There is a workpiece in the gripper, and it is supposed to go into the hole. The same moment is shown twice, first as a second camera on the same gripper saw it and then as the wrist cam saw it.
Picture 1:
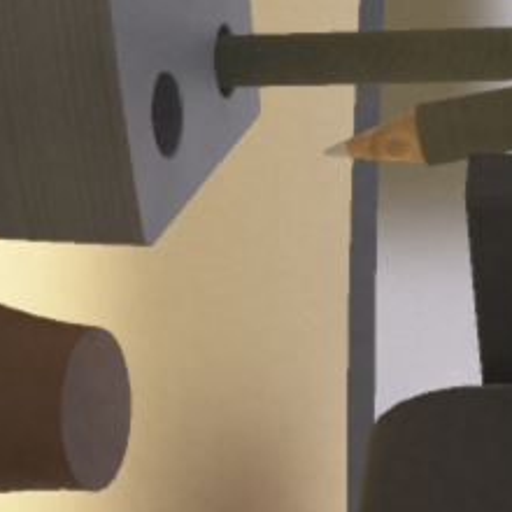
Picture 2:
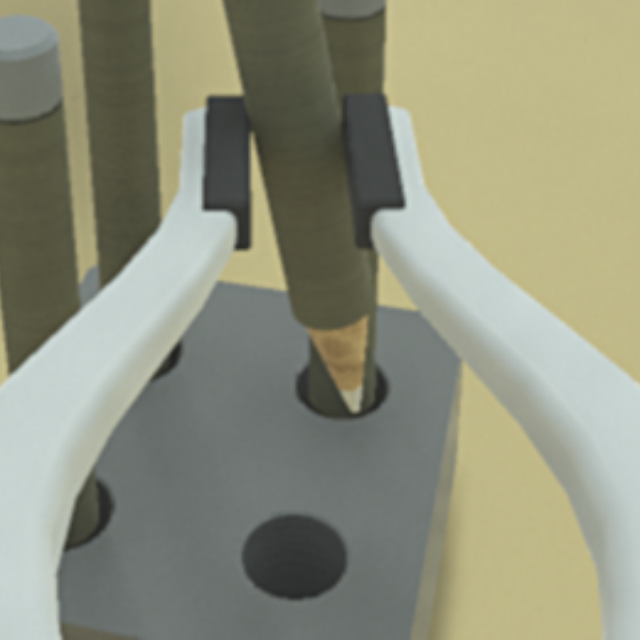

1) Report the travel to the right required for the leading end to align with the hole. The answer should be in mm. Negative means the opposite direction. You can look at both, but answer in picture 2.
-8.7
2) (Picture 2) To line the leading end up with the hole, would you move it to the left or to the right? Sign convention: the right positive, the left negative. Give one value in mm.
-8.7
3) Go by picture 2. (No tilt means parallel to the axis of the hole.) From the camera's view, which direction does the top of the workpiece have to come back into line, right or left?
Right
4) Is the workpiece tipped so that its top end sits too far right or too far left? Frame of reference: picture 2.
left
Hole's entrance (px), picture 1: [168, 113]
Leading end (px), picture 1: [324, 152]
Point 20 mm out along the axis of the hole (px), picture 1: [269, 112]
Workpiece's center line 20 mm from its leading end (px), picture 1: [428, 134]
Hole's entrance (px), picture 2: [294, 553]
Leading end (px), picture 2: [355, 408]
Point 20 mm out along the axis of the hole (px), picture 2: [294, 455]
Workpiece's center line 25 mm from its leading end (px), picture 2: [325, 268]
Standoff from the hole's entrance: 29.3 mm
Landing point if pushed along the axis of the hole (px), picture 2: [351, 555]
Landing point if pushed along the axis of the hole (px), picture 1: [177, 153]
